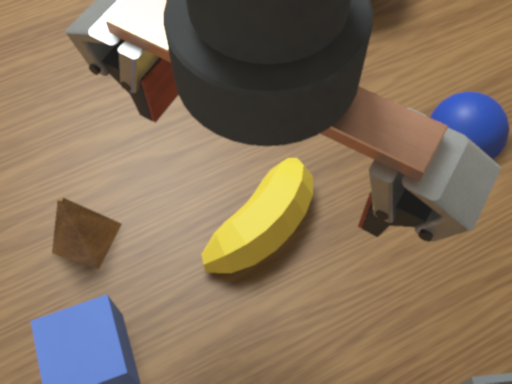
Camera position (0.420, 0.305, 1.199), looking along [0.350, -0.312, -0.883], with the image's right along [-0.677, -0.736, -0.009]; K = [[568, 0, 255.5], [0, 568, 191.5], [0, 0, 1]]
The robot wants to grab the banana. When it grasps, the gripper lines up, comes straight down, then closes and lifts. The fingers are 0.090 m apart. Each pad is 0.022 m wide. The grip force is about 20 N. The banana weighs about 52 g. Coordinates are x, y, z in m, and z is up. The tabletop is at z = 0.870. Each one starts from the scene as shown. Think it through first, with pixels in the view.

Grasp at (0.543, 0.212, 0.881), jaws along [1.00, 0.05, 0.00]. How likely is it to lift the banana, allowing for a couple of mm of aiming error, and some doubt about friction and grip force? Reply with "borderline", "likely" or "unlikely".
Open fingertips: (186, 169) and (288, 260)
Their height above the table: 0.011 m
Way in: clear.
The fingers overlap it by 0.019 m from their tips.
Width at the pads: 0.037 m
Once gripped, the pads press on it head-on.
Weight: about 52 g
Center of mass: (265, 215), 0.010 m horizontally from the middle of where it's gripped
The pads can hold that.
Answer: likely

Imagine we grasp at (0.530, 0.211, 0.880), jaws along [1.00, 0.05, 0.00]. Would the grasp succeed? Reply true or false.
Open fingertips: (201, 181) and (305, 275)
Their height above the table: 0.010 m
Way in: clear.
The fingers overlap it by 0.020 m from their tips.
Width at the pads: 0.035 m
Once gripped, the pads press on it head-on.
Weight: about 52 g
Center of mass: (265, 215), 0.009 m horizontally from the middle of where it's gripped
The pads can hold that.
Answer: true

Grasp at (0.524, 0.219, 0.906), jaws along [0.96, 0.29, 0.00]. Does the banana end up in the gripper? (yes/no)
Open fingertips: (181, 188) and (317, 262)
Their height above the table: 0.036 m
Way in: clear.
Between the pads: nothing. They close 0.006 m short of it.
Answer: no

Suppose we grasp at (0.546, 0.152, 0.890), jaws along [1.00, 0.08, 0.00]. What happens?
Open fingertips: (250, 108) and (357, 189)
Their height above the table: 0.020 m
Way in: clear.
The fingers overlap it by 0.002 m from their tips.
They only catch its edge, so the first finger pushes it aside.
Answer: A finger catches its edge, and pushes it aside.
